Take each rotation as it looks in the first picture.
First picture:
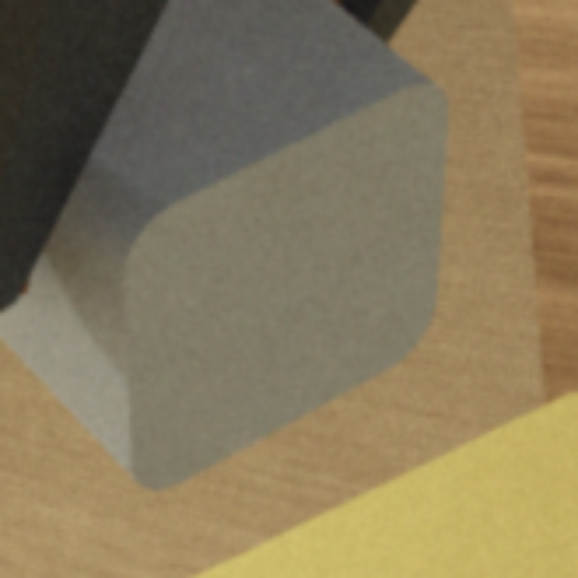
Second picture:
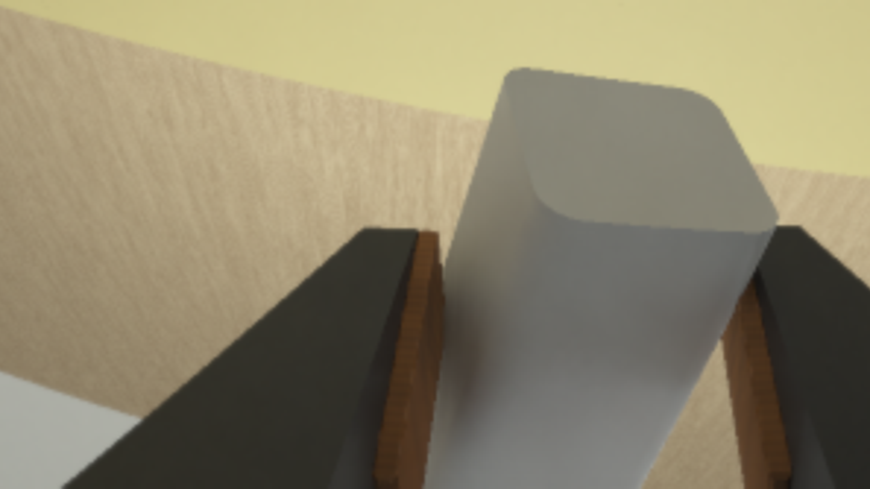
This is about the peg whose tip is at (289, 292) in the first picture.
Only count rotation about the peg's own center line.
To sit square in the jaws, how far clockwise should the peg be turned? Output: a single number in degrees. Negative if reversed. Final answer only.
13

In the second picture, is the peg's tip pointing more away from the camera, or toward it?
Toward
